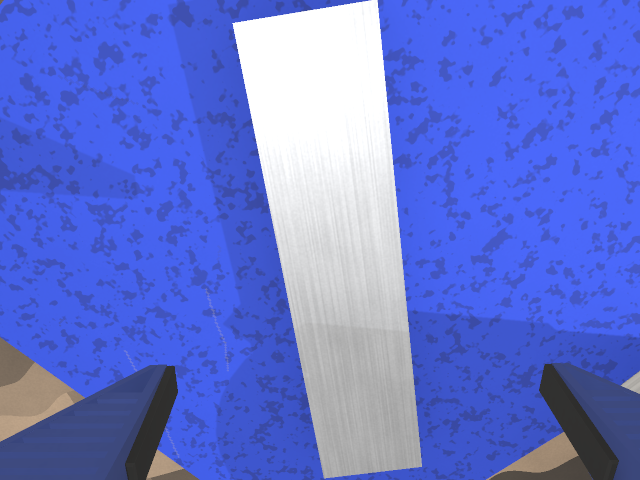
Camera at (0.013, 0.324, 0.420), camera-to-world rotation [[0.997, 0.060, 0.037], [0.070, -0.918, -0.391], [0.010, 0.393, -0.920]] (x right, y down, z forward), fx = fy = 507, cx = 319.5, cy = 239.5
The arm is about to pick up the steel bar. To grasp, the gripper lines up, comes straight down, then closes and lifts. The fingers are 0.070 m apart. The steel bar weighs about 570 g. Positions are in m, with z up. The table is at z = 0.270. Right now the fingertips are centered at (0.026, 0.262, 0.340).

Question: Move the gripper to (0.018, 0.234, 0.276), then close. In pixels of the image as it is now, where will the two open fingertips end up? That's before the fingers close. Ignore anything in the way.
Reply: (204, 320) and (417, 319)

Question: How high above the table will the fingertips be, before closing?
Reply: 0.006 m

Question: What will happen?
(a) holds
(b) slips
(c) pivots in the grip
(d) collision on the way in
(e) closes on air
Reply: a

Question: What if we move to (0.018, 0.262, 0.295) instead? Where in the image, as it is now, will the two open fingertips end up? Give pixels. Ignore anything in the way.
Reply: (189, 270) and (444, 269)
